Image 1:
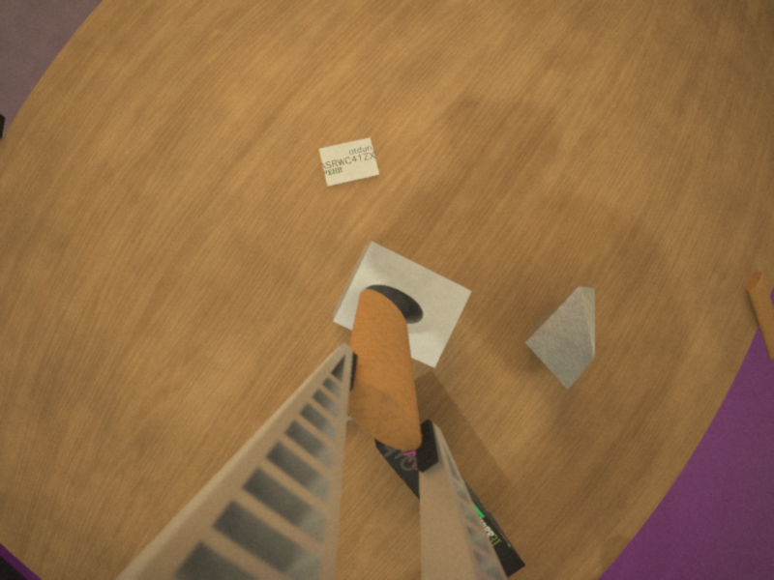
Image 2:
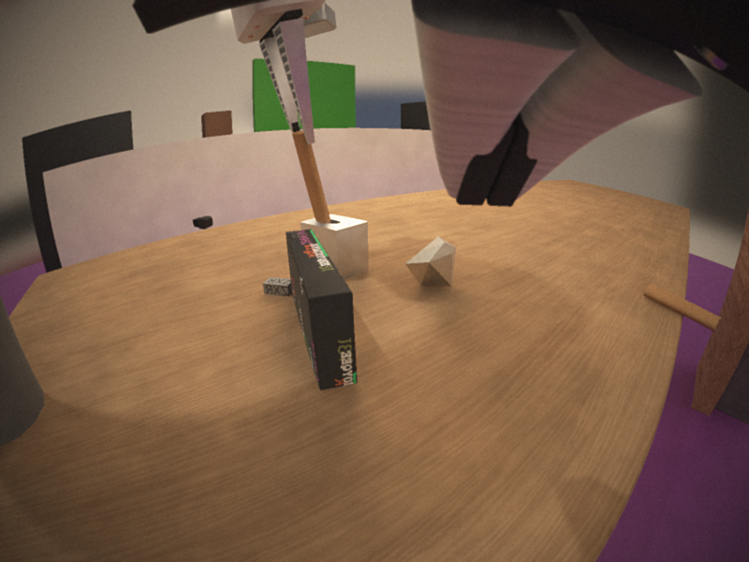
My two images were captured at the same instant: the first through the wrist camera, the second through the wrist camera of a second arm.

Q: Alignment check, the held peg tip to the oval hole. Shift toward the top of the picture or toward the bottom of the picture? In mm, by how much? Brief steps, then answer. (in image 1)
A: Tip at (383, 312), oval hole at (393, 304)
Gap along the axis ≈ 2.9 mm
Pushed straight in, it lands at (383, 312)
Its miss has a component of 7.6 px toward the bottom of the picture
Scale that way ≈ 2.08 px/mm
Offset = 7.6 / 2.08 = 3.7 mm
Final answer: up, 3.7 mm
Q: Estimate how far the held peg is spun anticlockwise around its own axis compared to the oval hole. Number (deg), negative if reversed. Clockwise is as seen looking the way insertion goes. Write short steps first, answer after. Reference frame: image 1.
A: Across its tip, its midline runs from (362, 291) to (404, 333)
Matched to the oval hole, that would run from (356, 299) to (410, 325)
So it's rolled about 19° clockwise
Final answer: -19
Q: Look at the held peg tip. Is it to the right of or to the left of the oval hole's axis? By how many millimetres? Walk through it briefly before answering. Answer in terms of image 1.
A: Tip at (383, 312), oval hole at (393, 304)
Gap along the axis ≈ 2.9 mm
Pushed straight in, it lands at (383, 312)
Its miss has a component of 10.7 px to the left
Scale that way ≈ 2.07 px/mm
Offset = 10.7 / 2.07 = 5.2 mm
Final answer: left, 5.2 mm
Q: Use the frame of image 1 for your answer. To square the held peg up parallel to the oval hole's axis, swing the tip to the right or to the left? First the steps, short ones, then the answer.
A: Tip at (383, 312)
50 mm back along its center line: (382, 357)
If it were straight, that would be at (399, 327)
The difference has a component of 16.3 px to the left
At about 2.78 px/mm, that's 16.3 / 2.78 = 5.9 mm
Its rear end leans asin(5.9 / 50) = 7° that way, so its tip points to the right
Final answer: left
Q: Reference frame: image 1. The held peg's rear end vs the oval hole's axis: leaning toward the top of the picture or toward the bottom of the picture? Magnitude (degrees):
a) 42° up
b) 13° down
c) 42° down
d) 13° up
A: b
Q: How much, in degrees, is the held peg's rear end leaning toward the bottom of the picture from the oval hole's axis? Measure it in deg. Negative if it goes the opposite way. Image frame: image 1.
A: 13
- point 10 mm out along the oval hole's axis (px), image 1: (396, 306)
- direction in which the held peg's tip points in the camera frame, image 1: [0.00, -0.27, 0.96]
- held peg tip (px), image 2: (322, 218)
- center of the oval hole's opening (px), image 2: (329, 221)
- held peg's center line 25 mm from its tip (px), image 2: (316, 196)
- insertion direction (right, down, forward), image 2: [0.00, 0.92, 0.40]
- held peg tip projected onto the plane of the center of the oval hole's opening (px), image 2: (323, 221)
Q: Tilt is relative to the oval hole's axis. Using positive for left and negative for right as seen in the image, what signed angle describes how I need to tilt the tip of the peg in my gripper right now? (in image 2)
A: 11°
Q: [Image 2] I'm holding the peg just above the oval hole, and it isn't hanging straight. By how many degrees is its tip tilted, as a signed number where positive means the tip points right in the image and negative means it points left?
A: 11°
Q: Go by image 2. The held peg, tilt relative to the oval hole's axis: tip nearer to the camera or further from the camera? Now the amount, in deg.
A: further, 9°
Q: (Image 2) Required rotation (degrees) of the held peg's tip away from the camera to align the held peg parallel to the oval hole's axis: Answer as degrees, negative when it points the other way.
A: -9
